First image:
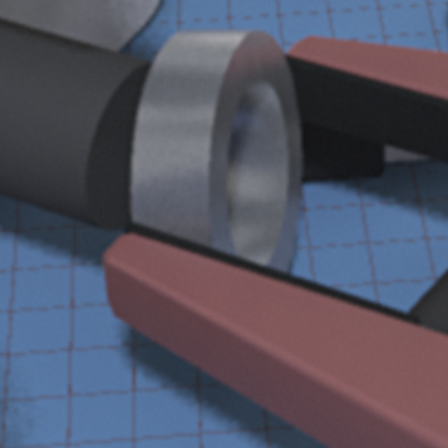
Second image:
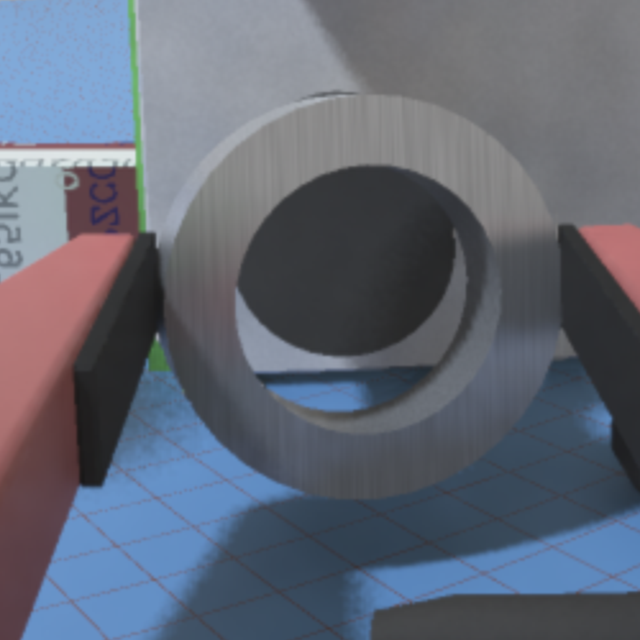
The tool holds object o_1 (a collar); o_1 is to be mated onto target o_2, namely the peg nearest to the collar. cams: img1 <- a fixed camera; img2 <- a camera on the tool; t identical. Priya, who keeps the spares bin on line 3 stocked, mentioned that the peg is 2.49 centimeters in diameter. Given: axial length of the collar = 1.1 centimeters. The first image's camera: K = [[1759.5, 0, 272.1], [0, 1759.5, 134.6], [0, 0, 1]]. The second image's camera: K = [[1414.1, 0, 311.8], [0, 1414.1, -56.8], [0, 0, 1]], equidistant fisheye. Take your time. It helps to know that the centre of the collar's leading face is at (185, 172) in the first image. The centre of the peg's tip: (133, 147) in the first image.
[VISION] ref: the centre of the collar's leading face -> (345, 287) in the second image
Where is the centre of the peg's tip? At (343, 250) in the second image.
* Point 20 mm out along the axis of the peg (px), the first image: (257, 186)
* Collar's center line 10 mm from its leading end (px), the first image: (253, 174)
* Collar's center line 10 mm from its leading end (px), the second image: (369, 299)
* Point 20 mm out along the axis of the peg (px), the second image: (347, 303)
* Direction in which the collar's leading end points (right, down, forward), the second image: [-0.21, 0.11, 0.97]
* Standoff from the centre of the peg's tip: 8.5 mm
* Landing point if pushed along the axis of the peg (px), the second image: (343, 265)
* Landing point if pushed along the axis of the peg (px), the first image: (134, 156)

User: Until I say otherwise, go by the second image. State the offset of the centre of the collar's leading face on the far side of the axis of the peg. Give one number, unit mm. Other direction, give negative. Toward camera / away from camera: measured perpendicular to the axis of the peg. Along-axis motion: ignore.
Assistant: 1.7

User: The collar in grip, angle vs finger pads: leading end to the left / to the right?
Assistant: Left

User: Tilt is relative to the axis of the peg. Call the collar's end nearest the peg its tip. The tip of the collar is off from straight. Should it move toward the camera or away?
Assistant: toward

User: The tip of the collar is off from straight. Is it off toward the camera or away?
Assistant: away
